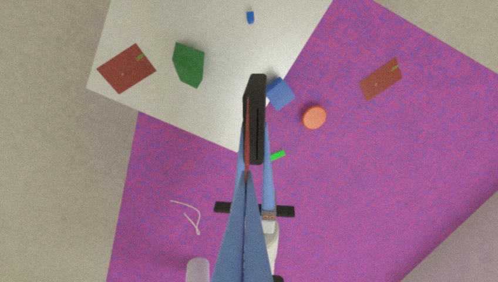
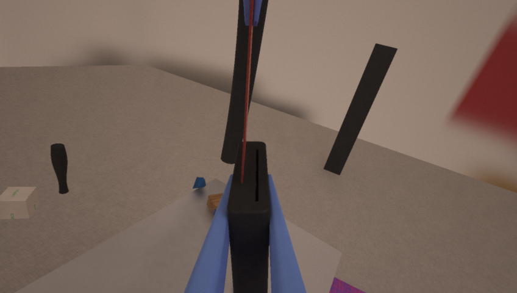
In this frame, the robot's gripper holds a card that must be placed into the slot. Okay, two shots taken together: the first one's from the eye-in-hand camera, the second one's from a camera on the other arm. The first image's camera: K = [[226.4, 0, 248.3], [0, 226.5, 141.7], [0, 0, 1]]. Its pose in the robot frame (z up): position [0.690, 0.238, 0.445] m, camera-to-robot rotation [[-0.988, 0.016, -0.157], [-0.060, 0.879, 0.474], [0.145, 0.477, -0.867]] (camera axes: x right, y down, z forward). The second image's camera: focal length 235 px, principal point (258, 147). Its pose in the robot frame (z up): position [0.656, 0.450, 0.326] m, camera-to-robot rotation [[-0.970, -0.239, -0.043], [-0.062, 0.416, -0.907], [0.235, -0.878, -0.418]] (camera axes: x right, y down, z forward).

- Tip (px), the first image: (248, 125)
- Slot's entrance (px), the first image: (257, 135)
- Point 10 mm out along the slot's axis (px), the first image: (256, 140)
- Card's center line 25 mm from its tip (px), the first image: (248, 138)
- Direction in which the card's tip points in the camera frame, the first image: [0.01, -0.51, 0.86]
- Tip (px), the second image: (244, 157)
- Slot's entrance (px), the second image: (257, 170)
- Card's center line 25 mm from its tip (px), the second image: (246, 119)
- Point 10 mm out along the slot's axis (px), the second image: (257, 155)
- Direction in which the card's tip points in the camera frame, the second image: [-0.08, 0.89, 0.45]
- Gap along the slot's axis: 2.2 mm
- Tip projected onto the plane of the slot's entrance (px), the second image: (244, 160)
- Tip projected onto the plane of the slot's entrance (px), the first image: (248, 124)
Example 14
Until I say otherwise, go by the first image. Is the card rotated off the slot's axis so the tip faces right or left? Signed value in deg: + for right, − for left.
-4
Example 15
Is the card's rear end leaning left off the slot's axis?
No
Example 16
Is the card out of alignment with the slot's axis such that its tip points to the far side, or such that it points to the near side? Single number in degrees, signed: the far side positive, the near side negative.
0
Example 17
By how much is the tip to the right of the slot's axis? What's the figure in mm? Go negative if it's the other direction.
-9.6
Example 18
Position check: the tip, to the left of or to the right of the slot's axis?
Left
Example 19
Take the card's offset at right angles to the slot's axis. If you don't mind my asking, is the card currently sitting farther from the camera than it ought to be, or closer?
closer
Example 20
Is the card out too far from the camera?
No
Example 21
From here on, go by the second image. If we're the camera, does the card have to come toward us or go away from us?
toward us
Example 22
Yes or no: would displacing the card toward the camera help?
Yes
